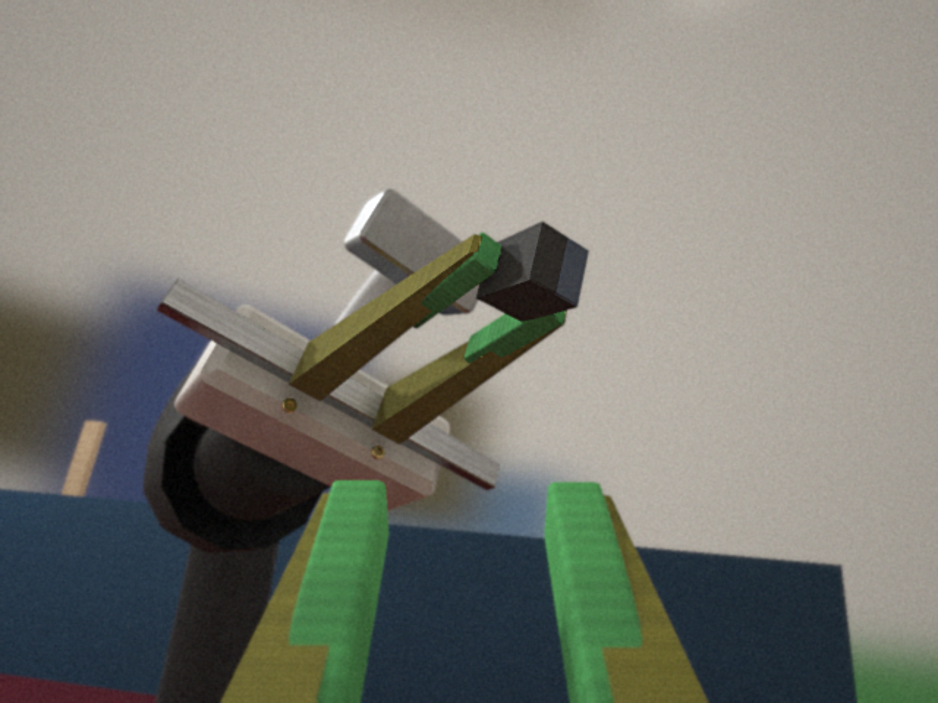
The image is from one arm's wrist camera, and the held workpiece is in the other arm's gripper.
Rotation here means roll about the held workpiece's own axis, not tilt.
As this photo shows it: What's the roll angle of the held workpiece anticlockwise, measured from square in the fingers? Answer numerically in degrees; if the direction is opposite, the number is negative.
9.4
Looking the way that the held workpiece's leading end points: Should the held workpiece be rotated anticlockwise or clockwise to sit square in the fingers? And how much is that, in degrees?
Anticlockwise, 9.4°
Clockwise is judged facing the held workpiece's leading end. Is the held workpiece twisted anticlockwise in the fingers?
Yes
